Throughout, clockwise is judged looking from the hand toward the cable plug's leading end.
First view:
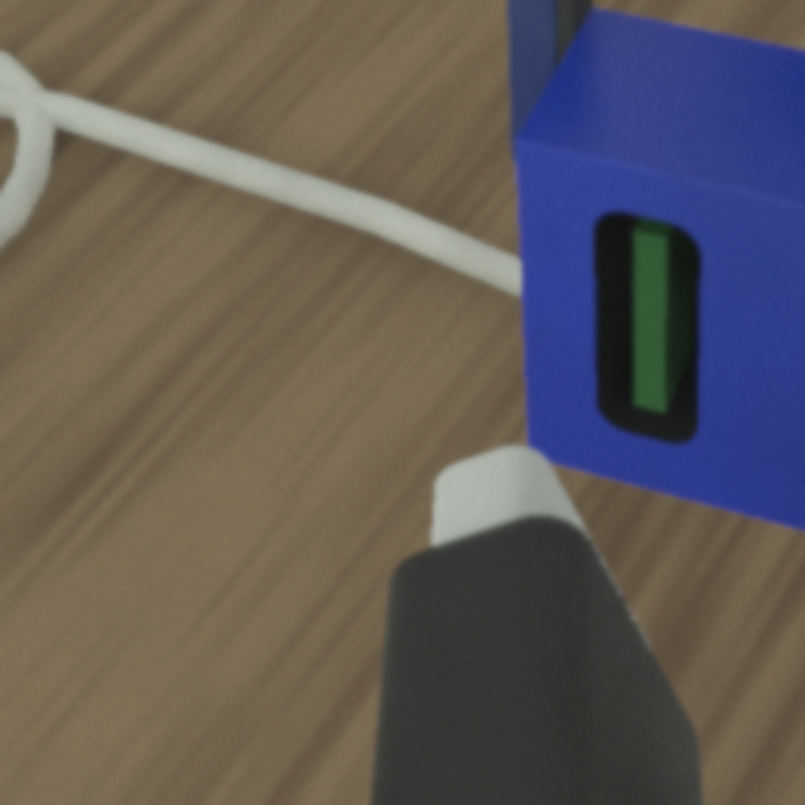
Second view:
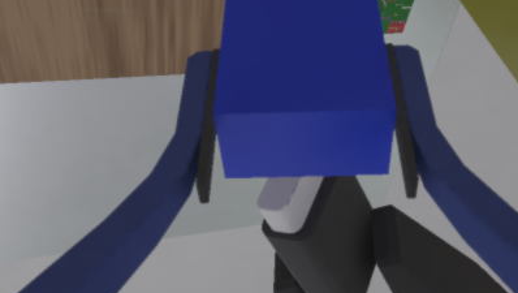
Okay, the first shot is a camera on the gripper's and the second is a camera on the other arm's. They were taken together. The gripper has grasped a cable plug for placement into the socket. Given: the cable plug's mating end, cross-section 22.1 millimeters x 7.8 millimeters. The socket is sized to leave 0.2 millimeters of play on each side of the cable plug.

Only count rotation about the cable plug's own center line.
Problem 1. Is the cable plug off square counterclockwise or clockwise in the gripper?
counterclockwise
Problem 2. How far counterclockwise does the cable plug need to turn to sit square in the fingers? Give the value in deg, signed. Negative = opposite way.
-23.3
